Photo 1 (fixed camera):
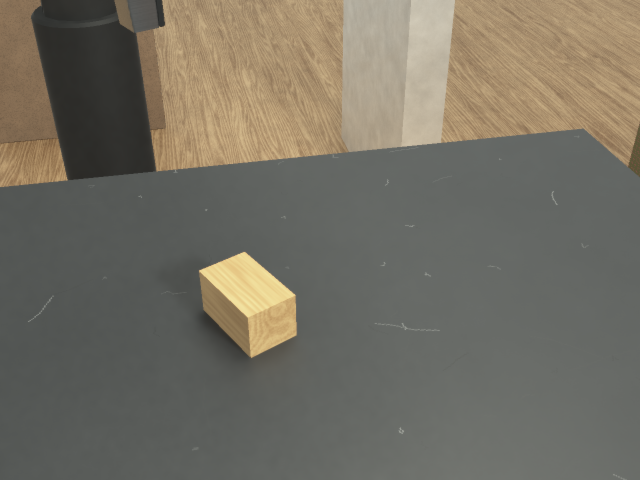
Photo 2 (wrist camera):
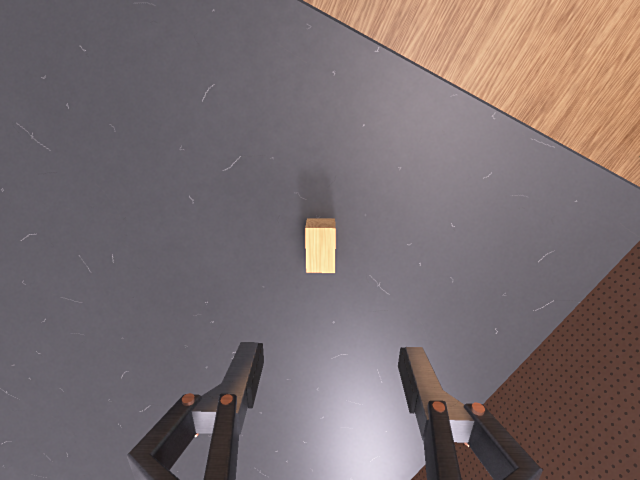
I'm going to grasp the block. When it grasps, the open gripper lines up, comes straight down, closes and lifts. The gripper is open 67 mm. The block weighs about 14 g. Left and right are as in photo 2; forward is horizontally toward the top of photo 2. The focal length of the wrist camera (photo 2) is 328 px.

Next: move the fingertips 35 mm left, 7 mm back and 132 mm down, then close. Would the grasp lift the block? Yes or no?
No

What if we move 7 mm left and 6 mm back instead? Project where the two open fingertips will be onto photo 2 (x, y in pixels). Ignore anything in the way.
[250, 361] and [382, 365]

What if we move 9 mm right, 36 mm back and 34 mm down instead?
[291, 358] and [397, 361]

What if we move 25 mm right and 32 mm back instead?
[314, 399] and [440, 403]
